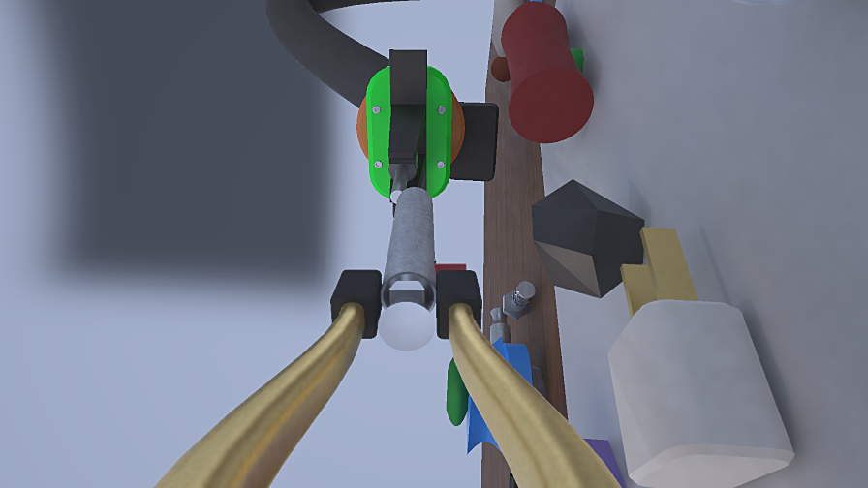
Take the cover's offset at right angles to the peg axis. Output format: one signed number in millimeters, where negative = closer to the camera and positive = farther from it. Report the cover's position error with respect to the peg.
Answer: -2
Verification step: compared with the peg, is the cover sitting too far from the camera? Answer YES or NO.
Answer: NO
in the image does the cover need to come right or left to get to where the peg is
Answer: left
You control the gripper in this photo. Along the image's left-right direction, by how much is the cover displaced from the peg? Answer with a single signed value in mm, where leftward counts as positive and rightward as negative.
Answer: -7 mm
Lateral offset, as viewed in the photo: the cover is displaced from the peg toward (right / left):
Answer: Right
